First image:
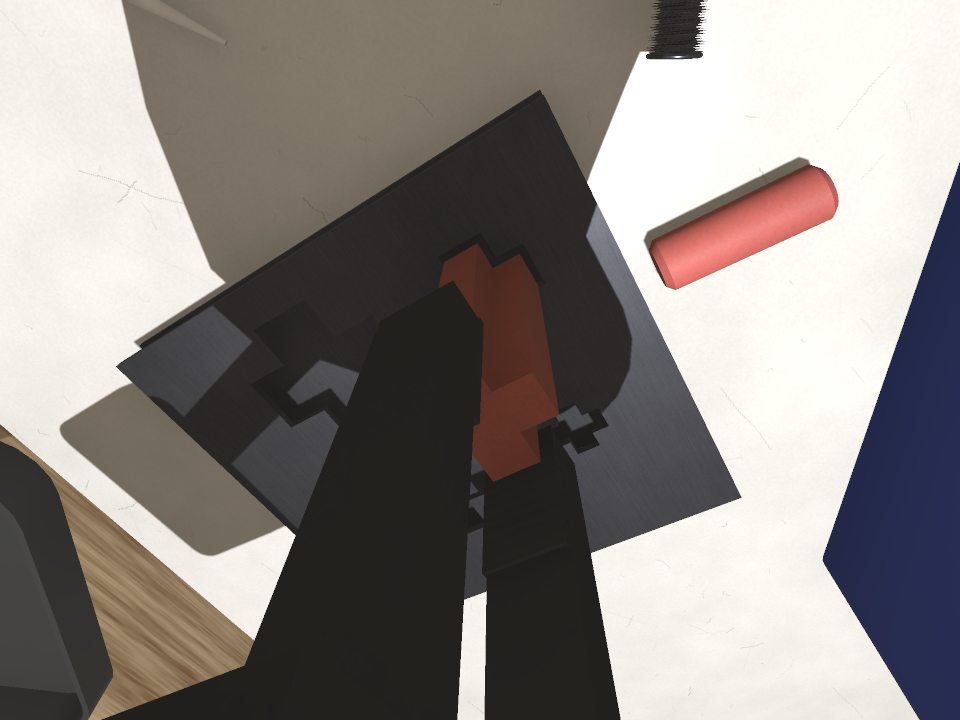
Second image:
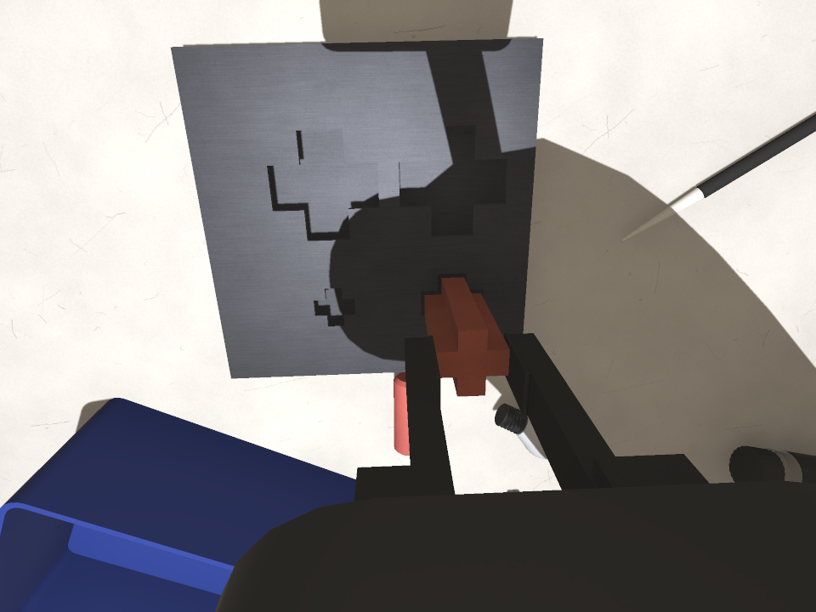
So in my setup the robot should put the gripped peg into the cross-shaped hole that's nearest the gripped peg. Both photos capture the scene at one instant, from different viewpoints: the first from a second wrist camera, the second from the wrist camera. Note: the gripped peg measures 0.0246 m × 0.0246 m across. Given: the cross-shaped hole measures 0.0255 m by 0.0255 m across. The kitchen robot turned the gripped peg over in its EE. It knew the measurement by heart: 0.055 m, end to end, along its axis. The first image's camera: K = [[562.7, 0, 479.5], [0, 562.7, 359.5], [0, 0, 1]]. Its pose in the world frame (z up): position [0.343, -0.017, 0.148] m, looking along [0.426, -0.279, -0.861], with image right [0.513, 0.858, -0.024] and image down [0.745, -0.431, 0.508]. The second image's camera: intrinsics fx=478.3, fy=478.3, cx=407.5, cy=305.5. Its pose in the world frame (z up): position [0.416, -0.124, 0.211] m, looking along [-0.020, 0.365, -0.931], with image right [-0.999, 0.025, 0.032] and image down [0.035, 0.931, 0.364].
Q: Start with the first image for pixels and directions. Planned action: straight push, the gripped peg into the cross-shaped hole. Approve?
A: Yes. It's lined up and straight, so guide it straight in.
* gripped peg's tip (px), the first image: x=486, y=292
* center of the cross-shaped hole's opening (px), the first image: x=487, y=289
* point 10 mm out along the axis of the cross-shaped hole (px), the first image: x=486, y=306
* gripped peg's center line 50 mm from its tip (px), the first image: x=482, y=407
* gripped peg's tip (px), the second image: x=452, y=304
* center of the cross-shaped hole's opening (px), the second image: x=452, y=303
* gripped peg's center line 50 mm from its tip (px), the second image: x=469, y=357
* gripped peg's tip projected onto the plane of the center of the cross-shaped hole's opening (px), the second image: x=452, y=302
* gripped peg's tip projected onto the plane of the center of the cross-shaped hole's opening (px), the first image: x=486, y=290
